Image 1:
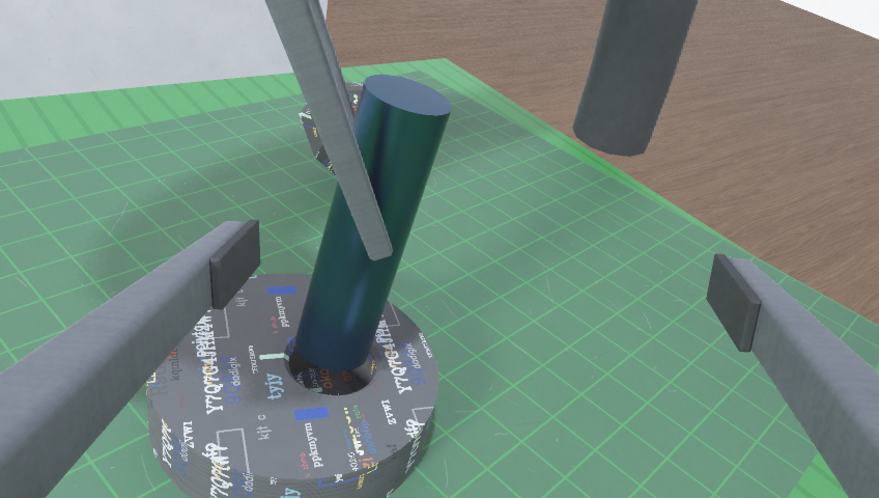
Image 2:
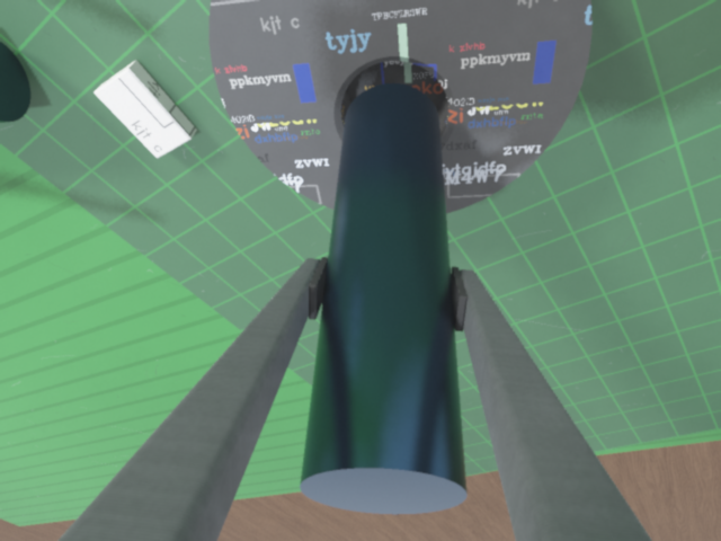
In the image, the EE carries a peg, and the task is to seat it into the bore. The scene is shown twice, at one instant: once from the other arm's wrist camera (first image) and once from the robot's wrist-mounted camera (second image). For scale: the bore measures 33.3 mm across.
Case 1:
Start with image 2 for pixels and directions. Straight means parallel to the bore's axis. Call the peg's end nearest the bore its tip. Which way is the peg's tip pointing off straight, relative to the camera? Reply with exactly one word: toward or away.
toward
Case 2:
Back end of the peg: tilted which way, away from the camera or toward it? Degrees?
Away from the camera, 7°
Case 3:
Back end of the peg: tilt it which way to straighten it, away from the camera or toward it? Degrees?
Toward the camera, 7°
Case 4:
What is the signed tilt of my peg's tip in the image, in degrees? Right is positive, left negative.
-2°
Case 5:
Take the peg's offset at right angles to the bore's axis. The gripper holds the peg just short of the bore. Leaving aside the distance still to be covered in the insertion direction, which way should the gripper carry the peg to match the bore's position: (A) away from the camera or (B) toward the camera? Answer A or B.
A
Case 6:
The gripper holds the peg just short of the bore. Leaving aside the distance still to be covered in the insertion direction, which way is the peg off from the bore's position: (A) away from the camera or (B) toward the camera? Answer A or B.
B
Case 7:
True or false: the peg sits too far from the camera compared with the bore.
False
